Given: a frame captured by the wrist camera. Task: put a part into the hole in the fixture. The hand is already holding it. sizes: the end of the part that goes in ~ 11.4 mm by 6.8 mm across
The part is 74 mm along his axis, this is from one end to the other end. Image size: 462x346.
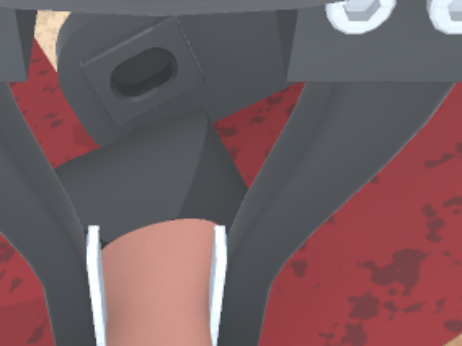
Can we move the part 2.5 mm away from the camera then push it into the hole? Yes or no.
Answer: No. That move goes the wrong way. Tilt the part's rear end 8.9° right and 6.3° toward the camera, pivoting on its tip. Roll it 2.2° clockwise, as seen from its rear end. Shift the part 2.5 mm toward the camera. Then push it straight in.
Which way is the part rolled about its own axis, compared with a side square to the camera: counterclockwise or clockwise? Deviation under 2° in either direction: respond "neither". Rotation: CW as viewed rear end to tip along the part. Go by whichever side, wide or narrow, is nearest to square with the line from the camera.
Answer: Counterclockwise
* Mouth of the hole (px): [143, 75]
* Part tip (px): [156, 136]
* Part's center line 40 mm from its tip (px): [156, 320]
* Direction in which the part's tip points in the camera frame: [0.00, -0.84, 0.55]
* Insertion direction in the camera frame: [-0.13, -0.75, 0.65]
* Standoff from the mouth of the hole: 16.5 mm
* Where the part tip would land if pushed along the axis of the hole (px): [145, 87]
